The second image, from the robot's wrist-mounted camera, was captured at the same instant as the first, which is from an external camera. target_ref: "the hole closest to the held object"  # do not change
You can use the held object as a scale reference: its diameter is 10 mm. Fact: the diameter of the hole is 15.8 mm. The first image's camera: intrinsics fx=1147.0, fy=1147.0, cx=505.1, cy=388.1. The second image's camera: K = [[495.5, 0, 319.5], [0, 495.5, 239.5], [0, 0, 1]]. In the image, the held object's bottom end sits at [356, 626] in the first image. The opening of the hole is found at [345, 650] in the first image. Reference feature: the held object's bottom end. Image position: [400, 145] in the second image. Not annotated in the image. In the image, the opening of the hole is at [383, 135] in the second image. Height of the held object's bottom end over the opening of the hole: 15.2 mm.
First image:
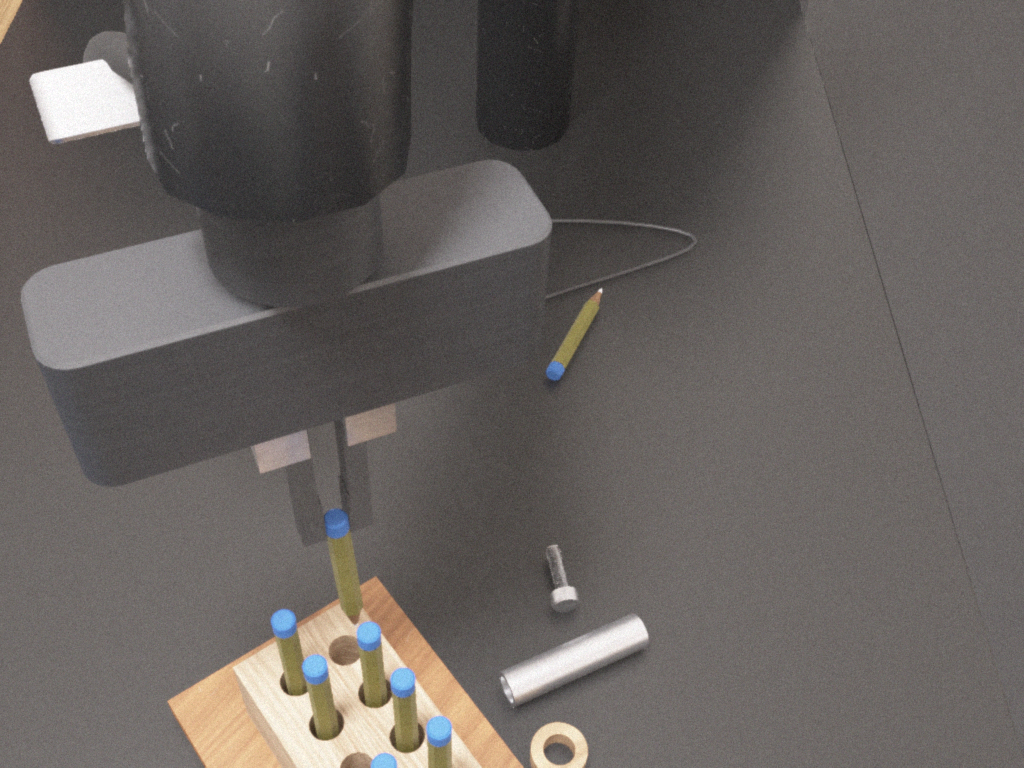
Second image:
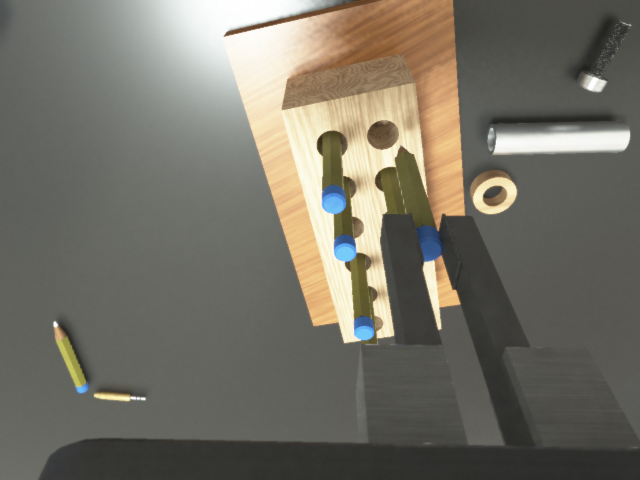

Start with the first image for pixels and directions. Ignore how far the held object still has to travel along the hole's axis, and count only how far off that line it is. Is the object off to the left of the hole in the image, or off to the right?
It's off to the right.

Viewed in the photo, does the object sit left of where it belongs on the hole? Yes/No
No

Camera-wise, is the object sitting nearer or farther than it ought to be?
farther

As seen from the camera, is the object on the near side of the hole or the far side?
far

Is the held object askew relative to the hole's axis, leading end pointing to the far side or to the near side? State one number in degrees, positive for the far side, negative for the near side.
-2

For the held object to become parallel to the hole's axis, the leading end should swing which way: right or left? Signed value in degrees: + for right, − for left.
-2

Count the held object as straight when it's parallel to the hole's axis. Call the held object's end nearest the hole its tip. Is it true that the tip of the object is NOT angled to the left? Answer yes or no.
yes

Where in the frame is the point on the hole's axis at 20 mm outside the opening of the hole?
[342, 629]

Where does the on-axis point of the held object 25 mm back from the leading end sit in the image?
[350, 597]

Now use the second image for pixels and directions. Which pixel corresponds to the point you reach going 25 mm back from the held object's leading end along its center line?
[406, 169]

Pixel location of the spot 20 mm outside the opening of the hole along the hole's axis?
[387, 153]

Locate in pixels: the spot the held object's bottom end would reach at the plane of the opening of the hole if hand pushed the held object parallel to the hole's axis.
[396, 132]

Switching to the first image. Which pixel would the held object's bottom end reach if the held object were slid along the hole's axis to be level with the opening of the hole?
[358, 642]
